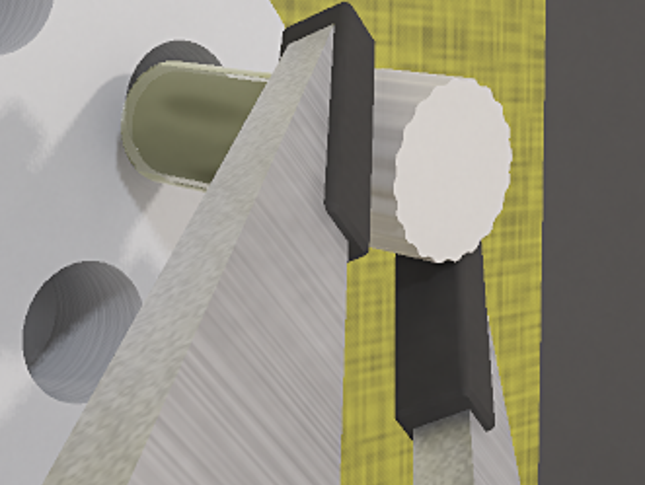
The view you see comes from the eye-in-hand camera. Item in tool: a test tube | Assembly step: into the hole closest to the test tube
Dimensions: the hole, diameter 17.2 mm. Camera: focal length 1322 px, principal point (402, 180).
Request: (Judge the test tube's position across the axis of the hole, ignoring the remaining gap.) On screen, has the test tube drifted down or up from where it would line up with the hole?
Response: Down

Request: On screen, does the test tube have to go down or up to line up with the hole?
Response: Up

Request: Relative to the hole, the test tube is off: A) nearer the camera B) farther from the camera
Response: A

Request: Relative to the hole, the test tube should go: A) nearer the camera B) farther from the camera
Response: B

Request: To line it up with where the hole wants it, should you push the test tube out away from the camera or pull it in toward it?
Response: Push out

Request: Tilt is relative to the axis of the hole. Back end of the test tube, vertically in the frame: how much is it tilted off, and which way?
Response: 5°, down

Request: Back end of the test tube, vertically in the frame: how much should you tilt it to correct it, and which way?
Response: 5°, up

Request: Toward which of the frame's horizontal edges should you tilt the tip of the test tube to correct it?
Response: Toward the bottom edge

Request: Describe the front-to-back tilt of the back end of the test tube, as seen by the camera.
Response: Leaning away from the camera

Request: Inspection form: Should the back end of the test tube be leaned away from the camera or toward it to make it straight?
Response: The back end should be leaned 2° toward the camera.
